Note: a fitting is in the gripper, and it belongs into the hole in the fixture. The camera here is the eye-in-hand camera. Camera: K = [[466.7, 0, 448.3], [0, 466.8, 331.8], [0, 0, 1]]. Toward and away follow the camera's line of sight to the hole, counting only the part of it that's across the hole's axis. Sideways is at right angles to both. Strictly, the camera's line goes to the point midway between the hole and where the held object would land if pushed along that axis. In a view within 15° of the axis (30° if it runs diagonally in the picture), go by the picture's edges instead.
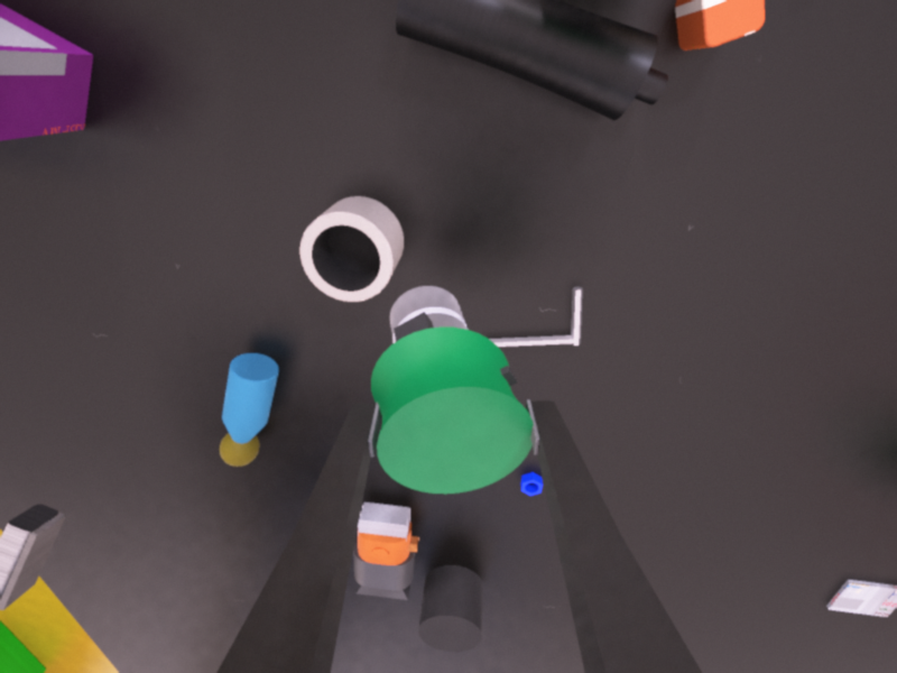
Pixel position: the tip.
[424, 313]
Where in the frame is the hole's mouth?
[346, 259]
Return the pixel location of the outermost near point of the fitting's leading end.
[440, 288]
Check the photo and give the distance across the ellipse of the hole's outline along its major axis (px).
72 px
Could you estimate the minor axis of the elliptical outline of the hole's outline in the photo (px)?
62 px
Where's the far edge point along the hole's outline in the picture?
[333, 287]
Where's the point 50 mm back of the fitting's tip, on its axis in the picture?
[456, 437]
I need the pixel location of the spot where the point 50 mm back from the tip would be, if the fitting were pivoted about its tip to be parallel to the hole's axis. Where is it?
[396, 411]
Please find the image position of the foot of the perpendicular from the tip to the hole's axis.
[332, 276]
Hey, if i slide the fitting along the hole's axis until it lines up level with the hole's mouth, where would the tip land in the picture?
[430, 294]
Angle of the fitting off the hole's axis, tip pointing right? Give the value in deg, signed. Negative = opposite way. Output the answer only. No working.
-19
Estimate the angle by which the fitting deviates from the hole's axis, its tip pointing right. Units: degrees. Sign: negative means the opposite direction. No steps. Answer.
-19
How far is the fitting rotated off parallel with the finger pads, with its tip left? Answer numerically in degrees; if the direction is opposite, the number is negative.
11
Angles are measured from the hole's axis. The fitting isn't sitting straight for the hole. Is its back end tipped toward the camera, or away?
Away
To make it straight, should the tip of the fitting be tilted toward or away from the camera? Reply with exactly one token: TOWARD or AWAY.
AWAY
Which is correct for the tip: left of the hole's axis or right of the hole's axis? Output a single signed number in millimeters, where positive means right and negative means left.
31.1
